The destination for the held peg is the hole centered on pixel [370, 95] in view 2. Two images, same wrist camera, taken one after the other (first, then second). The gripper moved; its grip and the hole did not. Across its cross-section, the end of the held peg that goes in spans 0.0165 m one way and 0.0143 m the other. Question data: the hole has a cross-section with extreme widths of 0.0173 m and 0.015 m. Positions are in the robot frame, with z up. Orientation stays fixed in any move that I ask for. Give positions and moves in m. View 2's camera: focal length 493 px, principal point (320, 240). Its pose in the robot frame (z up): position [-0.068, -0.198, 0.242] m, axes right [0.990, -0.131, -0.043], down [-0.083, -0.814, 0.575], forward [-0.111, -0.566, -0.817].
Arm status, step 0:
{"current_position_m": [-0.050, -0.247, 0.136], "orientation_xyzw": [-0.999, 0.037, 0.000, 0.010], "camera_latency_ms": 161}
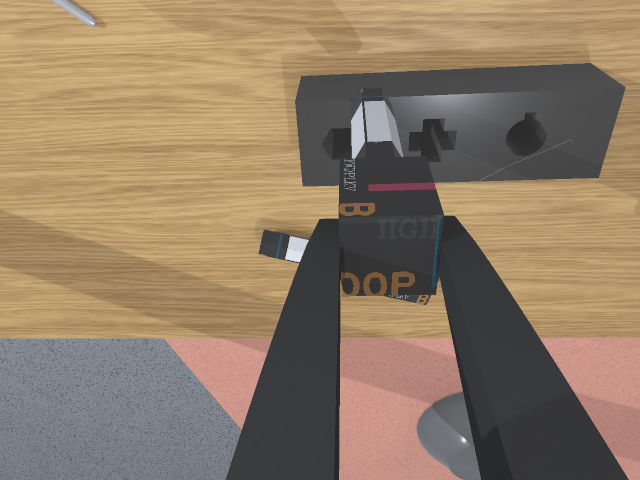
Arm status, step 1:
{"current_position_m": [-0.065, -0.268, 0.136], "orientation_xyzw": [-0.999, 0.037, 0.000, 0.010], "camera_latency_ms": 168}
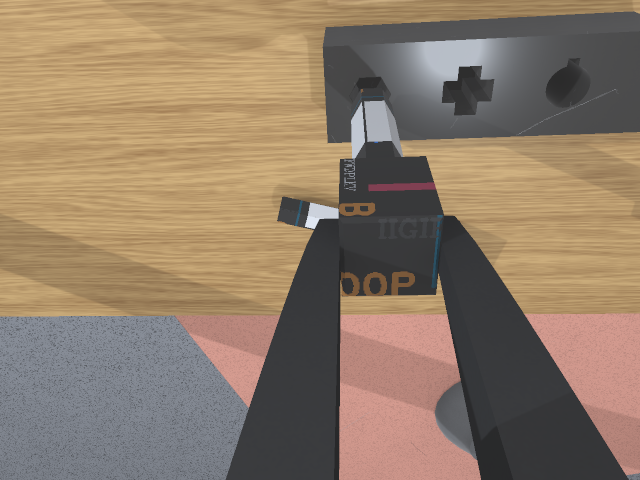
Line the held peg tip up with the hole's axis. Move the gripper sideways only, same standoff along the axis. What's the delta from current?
[0.000, 0.000, 0.000]
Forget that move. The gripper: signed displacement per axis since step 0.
[-0.015, -0.021, 0.000]
